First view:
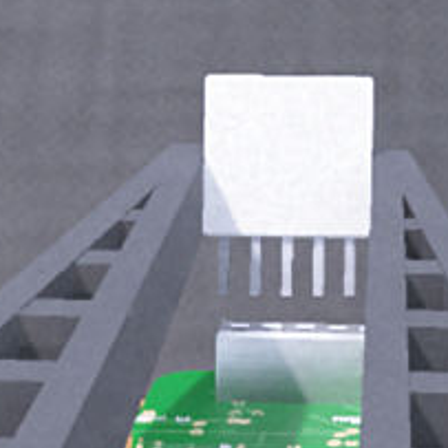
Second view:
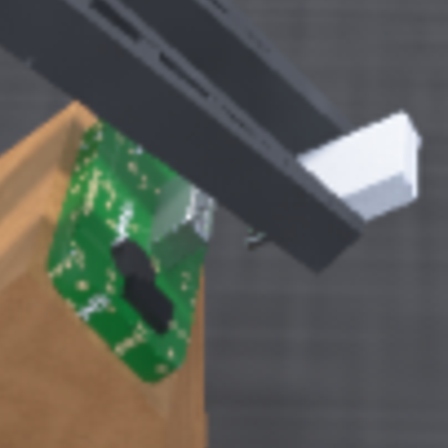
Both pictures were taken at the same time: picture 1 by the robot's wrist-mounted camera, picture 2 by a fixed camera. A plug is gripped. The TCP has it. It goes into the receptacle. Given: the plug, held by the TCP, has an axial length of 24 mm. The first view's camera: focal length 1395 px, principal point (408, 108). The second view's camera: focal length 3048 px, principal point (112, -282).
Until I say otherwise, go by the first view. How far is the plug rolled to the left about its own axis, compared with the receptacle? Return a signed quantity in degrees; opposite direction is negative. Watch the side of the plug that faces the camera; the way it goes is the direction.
0

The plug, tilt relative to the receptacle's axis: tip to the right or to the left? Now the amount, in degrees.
0°

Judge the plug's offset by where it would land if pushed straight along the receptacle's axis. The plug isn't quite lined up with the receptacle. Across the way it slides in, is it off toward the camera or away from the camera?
away

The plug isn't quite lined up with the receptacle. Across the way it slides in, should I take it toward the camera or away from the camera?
toward

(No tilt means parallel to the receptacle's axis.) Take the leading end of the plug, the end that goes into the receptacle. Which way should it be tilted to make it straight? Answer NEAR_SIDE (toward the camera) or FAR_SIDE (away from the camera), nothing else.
FAR_SIDE

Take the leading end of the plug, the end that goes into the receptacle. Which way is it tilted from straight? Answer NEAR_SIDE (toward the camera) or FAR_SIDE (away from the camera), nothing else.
NEAR_SIDE
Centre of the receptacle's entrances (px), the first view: (304, 328)
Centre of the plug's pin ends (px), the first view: (286, 295)
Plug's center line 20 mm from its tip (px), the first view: (290, 117)
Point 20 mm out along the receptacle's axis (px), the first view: (308, 143)
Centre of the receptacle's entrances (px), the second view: (206, 197)
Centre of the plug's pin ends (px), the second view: (251, 221)
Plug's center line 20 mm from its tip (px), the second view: (381, 166)
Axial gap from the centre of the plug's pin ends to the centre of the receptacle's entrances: 1.5 mm
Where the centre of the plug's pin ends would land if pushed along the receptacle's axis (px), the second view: (242, 227)
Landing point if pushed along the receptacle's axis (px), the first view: (286, 308)
